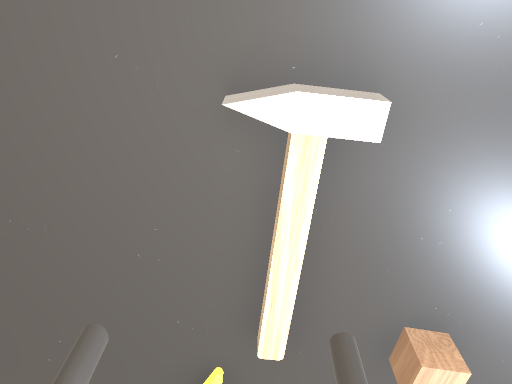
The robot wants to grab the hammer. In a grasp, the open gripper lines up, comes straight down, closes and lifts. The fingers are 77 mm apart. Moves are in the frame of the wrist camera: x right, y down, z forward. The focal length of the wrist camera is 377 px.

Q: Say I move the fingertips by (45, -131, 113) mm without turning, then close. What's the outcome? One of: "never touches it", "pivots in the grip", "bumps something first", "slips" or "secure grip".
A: never touches it

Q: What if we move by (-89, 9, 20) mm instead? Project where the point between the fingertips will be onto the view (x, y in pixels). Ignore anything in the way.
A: (4, 338)
